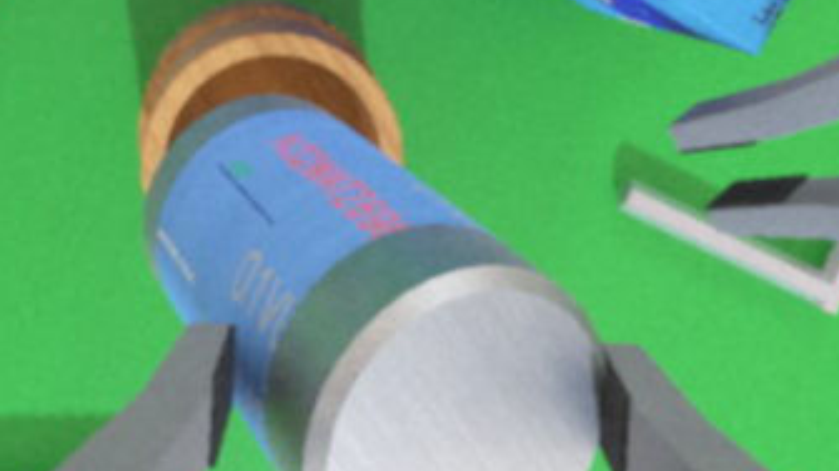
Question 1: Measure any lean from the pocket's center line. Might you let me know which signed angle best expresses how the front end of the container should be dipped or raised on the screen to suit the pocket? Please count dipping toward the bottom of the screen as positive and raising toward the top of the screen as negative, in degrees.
+7°
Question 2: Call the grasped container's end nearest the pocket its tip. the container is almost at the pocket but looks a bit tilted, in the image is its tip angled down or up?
its tip is angled up.
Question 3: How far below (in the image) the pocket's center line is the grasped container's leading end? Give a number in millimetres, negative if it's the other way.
0
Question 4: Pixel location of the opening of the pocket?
(274, 163)
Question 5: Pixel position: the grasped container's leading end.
(254, 204)
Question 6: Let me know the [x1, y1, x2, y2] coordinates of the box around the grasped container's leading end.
[151, 102, 350, 304]
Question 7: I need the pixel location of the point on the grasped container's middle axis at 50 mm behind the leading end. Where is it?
(373, 333)
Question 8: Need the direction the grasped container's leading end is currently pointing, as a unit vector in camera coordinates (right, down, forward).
[-0.41, -0.14, 0.90]
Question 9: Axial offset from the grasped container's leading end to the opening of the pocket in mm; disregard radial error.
Can't tell exactly when looking along the axis: about 19 to 45 mm. A side view would help.
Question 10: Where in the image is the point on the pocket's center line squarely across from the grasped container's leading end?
(286, 203)
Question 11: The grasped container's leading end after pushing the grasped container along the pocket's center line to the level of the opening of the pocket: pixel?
(246, 164)
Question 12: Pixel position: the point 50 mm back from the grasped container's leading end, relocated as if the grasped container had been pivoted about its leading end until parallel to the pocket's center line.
(272, 297)
